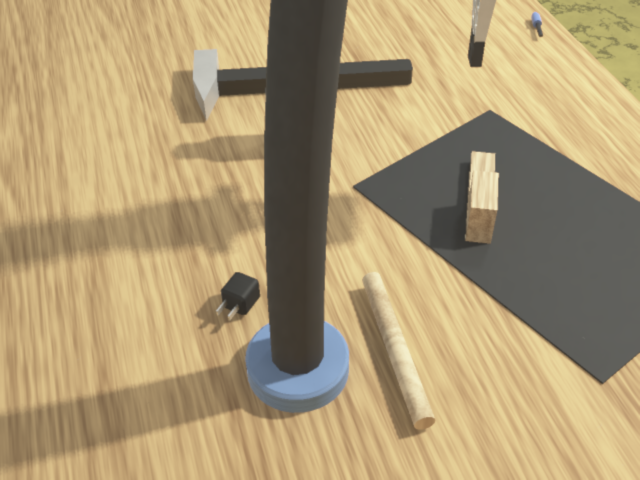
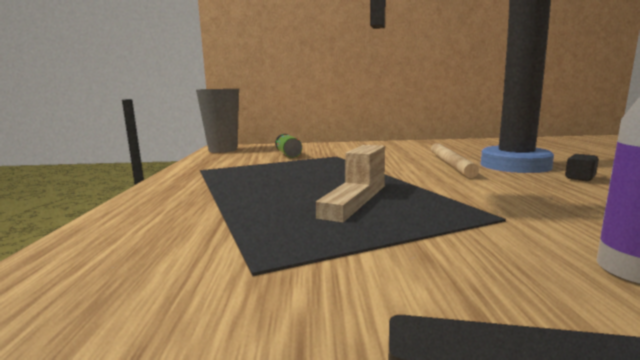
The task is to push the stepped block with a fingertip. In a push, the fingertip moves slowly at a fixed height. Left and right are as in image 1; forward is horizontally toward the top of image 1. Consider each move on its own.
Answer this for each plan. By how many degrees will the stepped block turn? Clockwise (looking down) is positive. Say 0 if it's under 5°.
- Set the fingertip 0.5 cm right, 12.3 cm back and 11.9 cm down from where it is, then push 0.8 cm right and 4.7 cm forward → 0
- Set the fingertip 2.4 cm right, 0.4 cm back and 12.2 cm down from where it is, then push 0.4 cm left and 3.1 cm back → 0
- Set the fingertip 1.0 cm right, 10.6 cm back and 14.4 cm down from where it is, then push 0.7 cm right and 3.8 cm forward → 0
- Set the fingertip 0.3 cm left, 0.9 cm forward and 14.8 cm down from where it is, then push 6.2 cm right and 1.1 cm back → 41
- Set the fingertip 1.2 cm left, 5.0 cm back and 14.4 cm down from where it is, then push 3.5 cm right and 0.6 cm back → -20
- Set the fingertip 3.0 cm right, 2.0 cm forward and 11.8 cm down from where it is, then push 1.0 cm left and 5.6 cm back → 0
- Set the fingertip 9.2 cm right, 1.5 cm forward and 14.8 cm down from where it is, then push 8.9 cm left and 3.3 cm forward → -28
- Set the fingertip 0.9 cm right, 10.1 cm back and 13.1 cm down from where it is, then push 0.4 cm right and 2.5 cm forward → 0
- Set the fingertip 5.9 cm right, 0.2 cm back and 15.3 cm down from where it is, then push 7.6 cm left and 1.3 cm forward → -48
